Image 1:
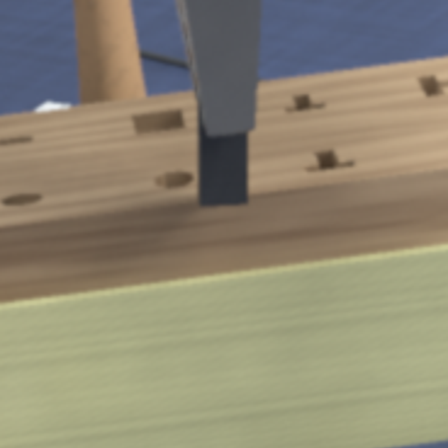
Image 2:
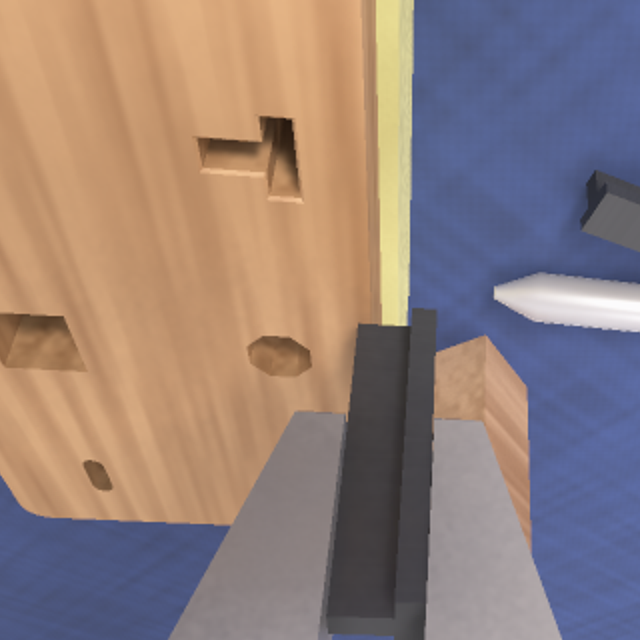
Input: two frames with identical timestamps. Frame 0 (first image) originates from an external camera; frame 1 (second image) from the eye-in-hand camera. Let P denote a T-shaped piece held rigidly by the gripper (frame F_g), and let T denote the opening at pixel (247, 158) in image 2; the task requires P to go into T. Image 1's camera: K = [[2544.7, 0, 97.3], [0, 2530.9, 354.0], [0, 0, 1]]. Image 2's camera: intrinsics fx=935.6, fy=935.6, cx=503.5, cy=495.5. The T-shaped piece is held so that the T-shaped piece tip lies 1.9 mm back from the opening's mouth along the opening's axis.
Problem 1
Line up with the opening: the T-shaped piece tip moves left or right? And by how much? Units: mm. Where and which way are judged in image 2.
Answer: left, 18.3 mm
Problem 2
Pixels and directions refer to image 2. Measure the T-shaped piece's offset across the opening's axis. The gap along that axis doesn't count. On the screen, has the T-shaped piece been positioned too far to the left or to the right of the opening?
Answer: It has been positioned too far to the right.
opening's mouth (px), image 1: [326, 159]
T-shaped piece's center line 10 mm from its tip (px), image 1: [220, 148]
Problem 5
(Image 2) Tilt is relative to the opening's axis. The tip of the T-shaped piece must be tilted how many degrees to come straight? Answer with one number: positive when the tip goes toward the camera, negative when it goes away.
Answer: +5°
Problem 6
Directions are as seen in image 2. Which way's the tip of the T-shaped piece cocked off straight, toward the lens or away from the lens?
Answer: Away
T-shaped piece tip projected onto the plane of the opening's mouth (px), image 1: [221, 205]
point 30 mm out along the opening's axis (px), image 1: [316, 17]
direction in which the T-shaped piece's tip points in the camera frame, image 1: [0.02, 0.88, 0.47]
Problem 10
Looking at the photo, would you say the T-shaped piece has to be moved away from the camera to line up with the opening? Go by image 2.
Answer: No
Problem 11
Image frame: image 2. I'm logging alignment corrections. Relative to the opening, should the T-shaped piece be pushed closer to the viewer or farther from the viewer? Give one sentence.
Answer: It should be pushed closer to the viewer.
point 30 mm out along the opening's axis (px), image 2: [197, 394]
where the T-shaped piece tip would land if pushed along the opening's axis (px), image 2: [398, 324]
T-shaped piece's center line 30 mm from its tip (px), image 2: [382, 540]
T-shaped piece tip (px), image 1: [220, 196]
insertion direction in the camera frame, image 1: [0.11, 0.88, 0.47]
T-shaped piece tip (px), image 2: [397, 336]
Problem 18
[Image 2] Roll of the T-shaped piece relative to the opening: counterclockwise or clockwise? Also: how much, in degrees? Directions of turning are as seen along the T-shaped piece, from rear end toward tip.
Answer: 0°
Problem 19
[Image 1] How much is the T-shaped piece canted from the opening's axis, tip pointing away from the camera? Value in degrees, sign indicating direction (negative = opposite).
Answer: 0
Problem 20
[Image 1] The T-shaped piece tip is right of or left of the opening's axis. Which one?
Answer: left
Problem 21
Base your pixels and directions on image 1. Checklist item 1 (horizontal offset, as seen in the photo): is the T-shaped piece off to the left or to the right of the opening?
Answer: Left
